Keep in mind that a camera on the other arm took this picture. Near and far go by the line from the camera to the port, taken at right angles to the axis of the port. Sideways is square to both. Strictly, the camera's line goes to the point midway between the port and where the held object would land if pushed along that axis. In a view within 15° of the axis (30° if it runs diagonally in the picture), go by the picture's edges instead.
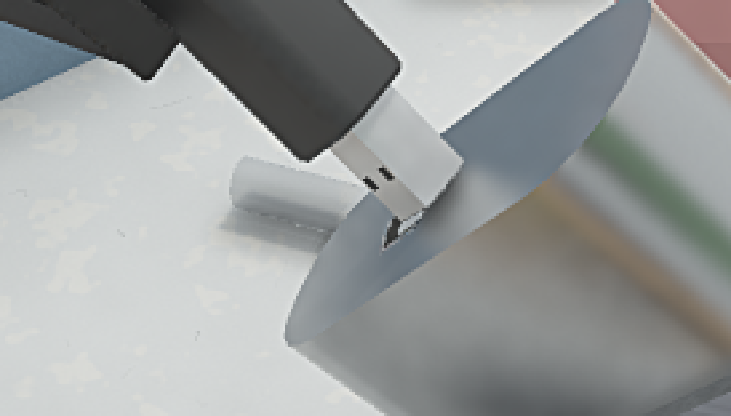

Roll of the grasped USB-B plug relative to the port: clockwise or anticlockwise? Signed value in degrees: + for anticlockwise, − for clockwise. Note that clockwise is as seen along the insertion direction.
-9

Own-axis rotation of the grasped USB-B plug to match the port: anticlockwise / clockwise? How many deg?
9 degrees anticlockwise

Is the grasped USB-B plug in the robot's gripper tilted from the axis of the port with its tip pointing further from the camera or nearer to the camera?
nearer

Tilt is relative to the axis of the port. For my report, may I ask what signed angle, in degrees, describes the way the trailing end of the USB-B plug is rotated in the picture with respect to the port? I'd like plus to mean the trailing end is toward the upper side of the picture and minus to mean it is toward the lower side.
+6°

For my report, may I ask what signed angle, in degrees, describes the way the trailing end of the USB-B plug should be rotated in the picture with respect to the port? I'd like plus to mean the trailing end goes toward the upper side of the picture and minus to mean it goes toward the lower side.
-6°

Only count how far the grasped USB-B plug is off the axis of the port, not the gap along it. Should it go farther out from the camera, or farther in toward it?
Farther out from the camera, 4.8 mm.

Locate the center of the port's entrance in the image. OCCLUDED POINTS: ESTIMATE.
[409, 214]

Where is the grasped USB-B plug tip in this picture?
[431, 194]

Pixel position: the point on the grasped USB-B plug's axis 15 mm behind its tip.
[334, 95]

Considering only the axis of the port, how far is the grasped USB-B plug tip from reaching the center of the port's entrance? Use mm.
0.7 mm

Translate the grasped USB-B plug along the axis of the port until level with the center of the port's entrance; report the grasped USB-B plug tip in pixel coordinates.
[435, 198]

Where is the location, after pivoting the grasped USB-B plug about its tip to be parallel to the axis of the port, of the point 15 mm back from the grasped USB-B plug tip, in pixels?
[326, 107]

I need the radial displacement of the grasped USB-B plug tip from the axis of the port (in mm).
5.9
